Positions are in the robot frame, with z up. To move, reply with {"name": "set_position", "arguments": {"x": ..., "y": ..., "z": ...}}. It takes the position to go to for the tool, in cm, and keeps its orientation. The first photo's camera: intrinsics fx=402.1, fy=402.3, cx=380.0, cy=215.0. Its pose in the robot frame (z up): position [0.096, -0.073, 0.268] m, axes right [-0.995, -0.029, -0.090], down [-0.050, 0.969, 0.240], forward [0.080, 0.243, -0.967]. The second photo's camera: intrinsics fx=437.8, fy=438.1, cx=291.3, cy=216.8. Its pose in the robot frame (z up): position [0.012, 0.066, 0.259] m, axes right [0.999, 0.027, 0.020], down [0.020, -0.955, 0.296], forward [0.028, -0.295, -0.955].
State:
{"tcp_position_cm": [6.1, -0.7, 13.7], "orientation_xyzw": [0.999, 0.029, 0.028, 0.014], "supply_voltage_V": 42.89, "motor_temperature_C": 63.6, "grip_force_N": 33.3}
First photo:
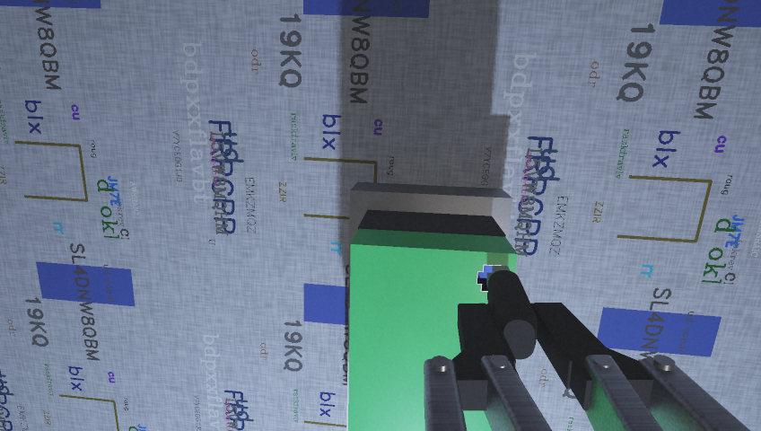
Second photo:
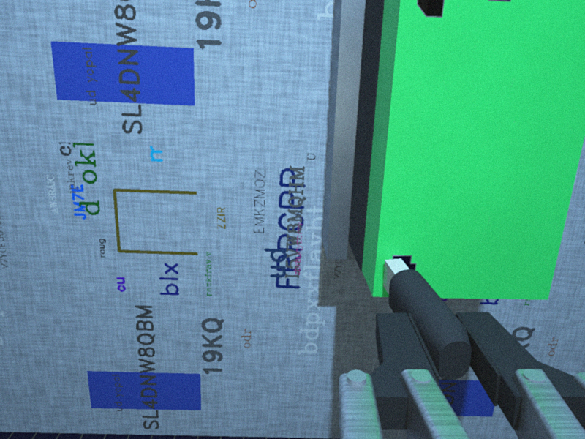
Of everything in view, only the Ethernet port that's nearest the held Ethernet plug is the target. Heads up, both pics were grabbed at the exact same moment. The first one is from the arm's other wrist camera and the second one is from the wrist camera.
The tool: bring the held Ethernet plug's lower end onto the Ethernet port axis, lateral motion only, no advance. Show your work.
Now at [6.1, -0.7, 13.7]
Move by [0.4, 0.1, 0.0]
x: 6.1 + 0.4 = 6.5
y: -0.7 + 0.1 = -0.6
z: 13.7 + 0.0 = 13.7
Final answer: {"name": "set_position", "arguments": {"x": 6.5, "y": -0.6, "z": 13.7}}
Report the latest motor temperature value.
63.6 C
